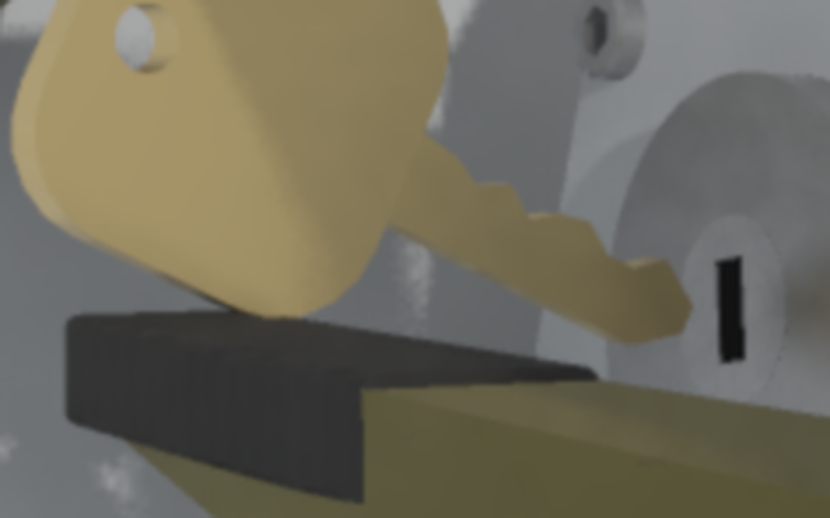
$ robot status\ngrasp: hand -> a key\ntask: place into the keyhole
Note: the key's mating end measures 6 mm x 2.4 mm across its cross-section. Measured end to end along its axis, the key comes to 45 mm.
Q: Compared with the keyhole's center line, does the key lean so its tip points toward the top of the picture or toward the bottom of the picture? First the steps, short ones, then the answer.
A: Tip at (677, 318)
30 mm back along its center line: (284, 115)
If it were straight, that would be at (230, 295)
The difference has a component of 182.0 px toward the top of the picture
At about 17.09 px/mm, that's 182.0 / 17.09 = 10.6 mm
Its rear end leans asin(10.6 / 30) = 21° that way, so its tip points toward the bottom of the picture
Final answer: down
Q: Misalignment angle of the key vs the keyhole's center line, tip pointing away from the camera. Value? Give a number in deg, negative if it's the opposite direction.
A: 4
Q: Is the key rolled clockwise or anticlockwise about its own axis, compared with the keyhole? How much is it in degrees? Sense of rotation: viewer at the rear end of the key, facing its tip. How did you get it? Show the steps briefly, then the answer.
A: Across its tip, its midline runs from (671, 331) to (682, 304)
Matched to the keyhole, that would run from (673, 331) to (680, 304)
So it's rolled about 11° clockwise
Final answer: clockwise, 11°
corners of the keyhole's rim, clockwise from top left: (715, 261), (742, 254), (747, 360), (719, 365)
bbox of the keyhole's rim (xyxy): [715, 254, 747, 365]
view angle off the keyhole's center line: 57°
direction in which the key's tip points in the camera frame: [0.85, 0.41, 0.33]
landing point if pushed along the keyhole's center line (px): (735, 321)
